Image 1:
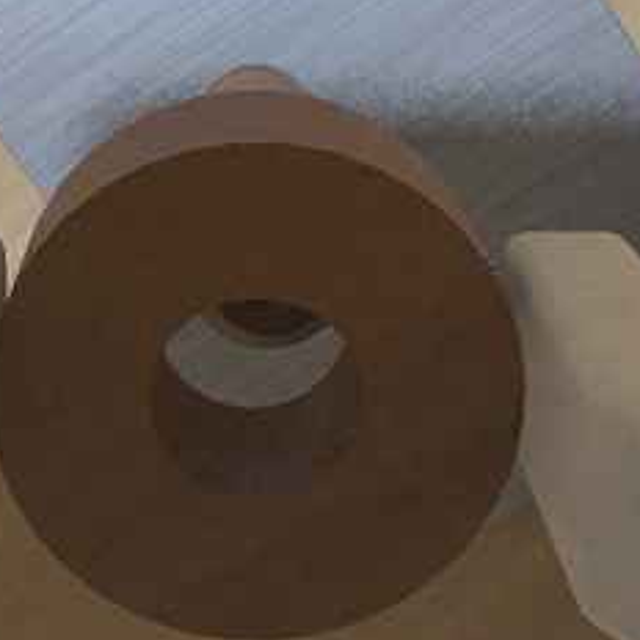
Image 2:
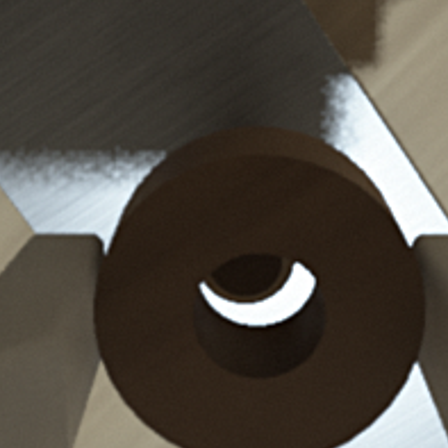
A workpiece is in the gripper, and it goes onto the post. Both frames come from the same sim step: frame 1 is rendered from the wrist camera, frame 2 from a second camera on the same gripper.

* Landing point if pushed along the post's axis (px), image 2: (256, 253)
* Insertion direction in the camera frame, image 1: [0.00, -0.23, 0.97]
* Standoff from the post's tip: 6.1 mm
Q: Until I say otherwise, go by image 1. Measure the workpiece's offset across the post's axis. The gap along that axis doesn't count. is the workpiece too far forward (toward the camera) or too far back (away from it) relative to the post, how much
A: too far back, 1.1 mm
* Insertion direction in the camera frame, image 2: [0.00, -0.23, 0.97]
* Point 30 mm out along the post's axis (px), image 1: (281, 433)
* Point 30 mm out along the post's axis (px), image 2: (247, 357)
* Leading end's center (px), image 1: (252, 319)
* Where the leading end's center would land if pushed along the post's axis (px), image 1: (251, 293)
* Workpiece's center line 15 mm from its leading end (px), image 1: (256, 396)
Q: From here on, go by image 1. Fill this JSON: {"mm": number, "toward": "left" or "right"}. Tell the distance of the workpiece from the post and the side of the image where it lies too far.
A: {"mm": 1.5, "toward": "left"}
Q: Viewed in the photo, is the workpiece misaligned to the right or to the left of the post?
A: Left
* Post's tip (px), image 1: (269, 279)
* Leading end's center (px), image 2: (257, 269)
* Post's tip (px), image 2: (245, 262)
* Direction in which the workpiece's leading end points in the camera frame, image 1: [0.00, -0.24, 0.97]
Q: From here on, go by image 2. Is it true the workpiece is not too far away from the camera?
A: Yes
